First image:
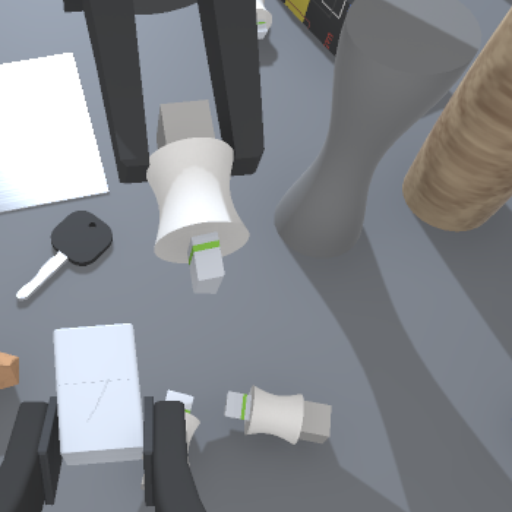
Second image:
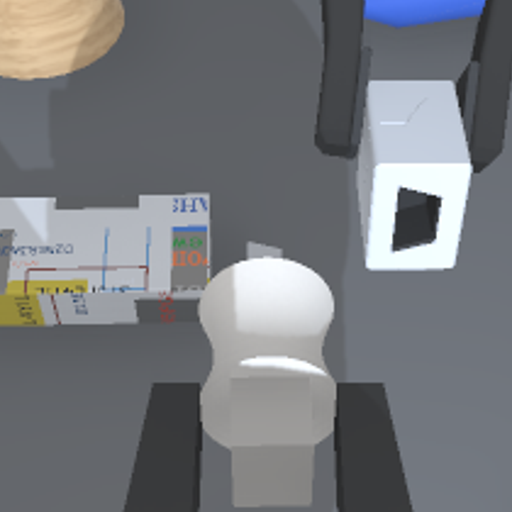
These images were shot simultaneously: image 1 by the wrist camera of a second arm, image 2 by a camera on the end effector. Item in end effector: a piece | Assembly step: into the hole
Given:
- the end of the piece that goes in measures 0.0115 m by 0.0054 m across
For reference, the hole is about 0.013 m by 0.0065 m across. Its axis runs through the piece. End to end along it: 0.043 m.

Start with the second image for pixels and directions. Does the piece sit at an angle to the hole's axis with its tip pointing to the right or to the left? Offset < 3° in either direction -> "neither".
neither
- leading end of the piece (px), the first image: [208, 286]
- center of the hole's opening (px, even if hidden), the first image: [94, 341]
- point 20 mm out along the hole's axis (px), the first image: [87, 255]
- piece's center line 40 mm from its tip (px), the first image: [182, 130]
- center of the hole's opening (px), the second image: [416, 220]
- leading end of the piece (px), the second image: [264, 267]
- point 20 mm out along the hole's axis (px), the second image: [429, 302]
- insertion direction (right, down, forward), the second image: [-0.01, -0.78, 0.63]
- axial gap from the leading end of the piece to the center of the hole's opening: 11 mm
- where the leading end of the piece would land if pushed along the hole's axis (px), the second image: [264, 224]
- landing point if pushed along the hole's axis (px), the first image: [215, 332]
